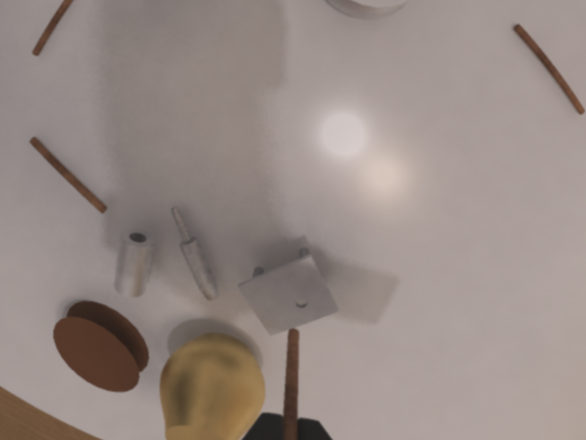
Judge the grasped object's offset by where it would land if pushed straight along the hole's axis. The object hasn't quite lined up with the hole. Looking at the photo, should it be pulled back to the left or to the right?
It should be pulled back to the right.
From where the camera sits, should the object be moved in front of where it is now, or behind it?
behind
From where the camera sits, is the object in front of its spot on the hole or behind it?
in front
